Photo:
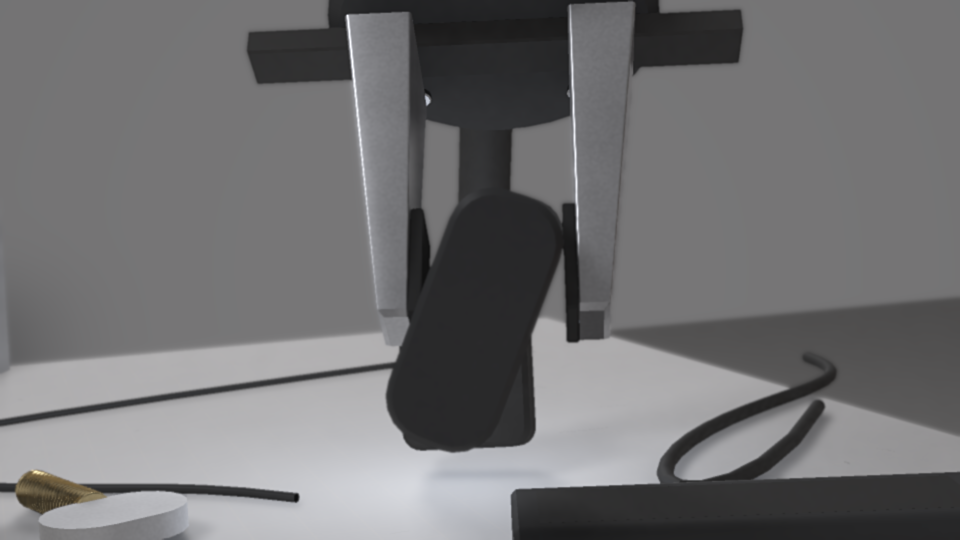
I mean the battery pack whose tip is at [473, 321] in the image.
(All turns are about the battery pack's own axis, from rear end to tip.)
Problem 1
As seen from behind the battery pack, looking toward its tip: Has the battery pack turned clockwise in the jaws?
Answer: No

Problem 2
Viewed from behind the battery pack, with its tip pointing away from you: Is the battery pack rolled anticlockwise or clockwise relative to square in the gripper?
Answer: Anticlockwise

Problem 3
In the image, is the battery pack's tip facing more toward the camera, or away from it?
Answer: Toward

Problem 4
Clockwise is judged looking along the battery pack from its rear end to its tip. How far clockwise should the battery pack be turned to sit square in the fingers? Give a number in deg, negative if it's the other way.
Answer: 23

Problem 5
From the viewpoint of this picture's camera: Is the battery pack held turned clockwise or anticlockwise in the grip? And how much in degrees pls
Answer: 23° clockwise
